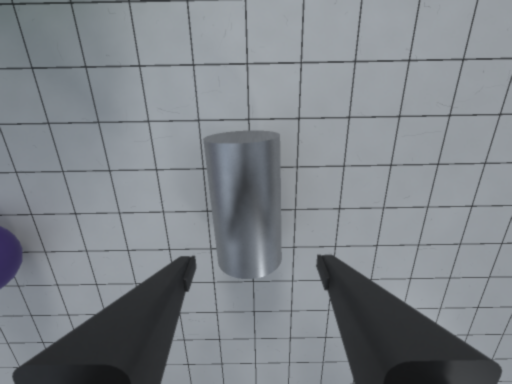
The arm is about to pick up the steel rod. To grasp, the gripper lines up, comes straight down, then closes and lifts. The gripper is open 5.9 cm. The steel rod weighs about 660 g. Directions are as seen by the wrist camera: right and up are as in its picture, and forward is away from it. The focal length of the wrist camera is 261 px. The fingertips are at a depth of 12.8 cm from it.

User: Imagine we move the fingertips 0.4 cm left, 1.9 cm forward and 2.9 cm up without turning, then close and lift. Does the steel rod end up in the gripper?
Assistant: Yes
